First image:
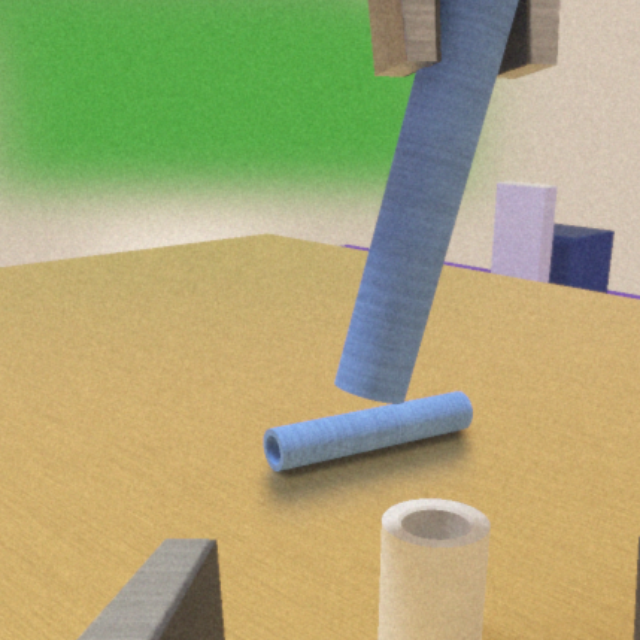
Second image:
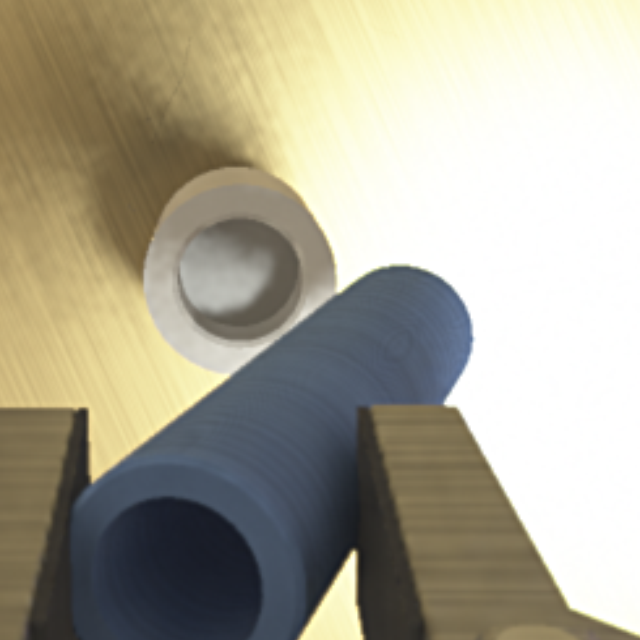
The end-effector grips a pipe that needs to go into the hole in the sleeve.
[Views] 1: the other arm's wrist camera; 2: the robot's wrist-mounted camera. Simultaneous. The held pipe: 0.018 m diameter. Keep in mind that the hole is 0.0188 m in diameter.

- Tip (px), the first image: (369, 392)
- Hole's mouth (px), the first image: (435, 521)
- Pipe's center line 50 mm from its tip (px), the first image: (424, 189)
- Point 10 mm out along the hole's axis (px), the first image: (437, 488)
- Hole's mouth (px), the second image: (240, 280)
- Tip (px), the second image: (401, 334)
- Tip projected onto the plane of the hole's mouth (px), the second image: (372, 291)
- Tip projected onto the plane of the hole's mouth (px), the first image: (366, 530)

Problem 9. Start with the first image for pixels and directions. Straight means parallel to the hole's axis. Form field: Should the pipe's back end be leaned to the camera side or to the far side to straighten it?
The back end should be leaned 7° to the camera side.

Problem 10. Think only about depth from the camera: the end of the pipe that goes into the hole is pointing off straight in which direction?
Toward the camera

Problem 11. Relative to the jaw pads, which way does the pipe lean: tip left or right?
Left

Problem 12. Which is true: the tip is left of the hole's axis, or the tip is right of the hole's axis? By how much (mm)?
Left, 18.4 mm

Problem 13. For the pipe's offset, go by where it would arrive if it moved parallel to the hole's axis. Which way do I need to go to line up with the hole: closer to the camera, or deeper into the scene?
Deeper into the scene.

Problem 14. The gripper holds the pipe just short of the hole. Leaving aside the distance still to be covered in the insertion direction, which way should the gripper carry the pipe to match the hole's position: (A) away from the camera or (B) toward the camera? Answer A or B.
A

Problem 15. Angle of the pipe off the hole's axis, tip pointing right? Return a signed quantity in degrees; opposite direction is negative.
-13

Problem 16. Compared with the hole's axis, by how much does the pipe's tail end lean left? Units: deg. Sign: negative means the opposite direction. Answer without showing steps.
-13
